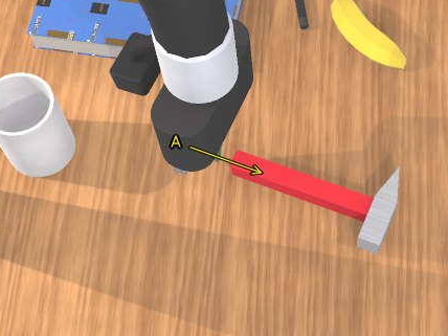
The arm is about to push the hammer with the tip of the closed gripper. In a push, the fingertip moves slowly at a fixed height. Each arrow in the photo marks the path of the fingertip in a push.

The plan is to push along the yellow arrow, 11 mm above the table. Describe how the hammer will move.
It slides along with almost no turn.
